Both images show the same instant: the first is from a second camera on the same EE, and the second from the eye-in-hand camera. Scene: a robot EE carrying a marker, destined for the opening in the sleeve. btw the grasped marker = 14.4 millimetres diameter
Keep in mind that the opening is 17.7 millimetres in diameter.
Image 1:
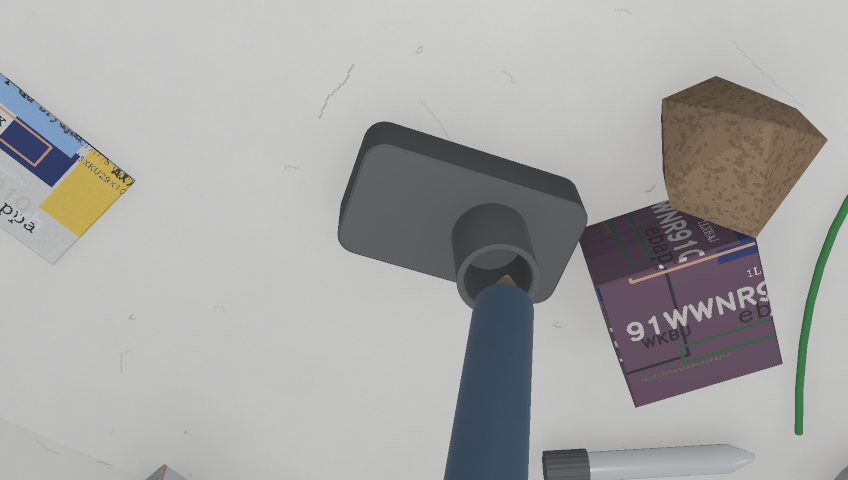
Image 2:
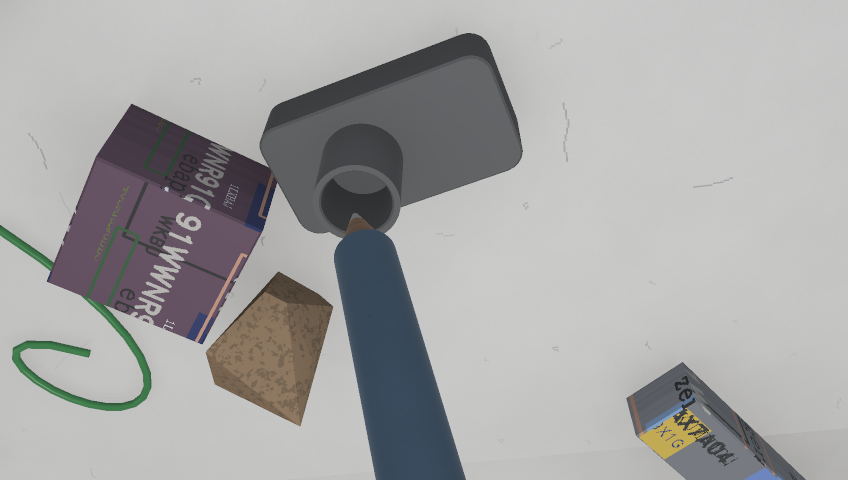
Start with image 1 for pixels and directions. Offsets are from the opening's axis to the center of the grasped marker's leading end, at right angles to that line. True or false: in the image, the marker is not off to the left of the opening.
True
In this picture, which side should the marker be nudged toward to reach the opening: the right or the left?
It should be nudged toward the left.
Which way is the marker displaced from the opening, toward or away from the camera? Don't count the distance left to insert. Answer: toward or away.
toward
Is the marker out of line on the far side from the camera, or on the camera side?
On the camera side, 1.2 mm.
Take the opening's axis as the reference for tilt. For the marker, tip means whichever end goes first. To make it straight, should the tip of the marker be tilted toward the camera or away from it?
The tip should be tilted 8° toward the camera.
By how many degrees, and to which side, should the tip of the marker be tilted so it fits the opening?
7° to the left
